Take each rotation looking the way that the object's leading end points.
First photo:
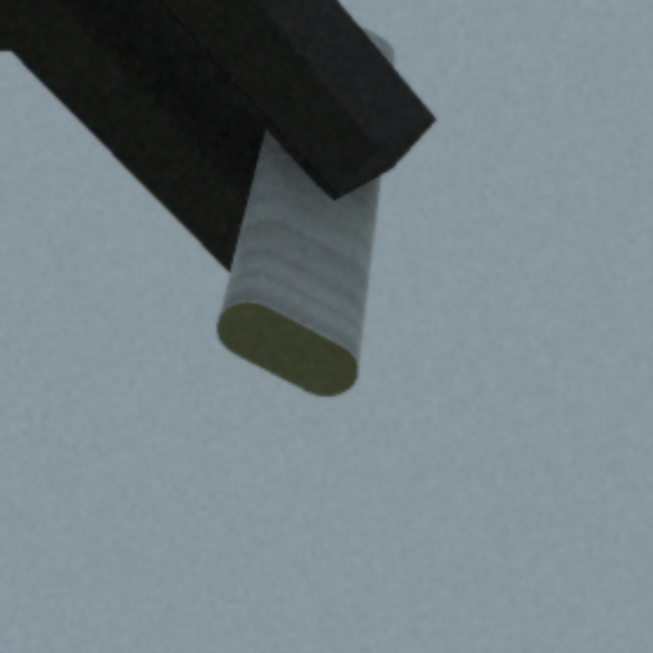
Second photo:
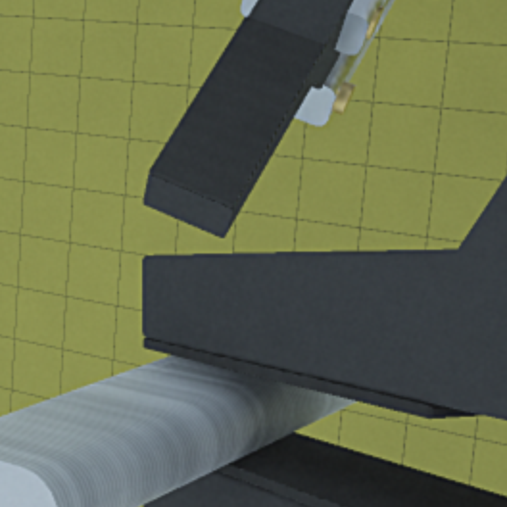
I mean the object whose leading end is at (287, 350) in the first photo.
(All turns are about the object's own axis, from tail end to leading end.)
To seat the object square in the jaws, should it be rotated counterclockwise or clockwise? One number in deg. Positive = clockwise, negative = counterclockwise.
-4
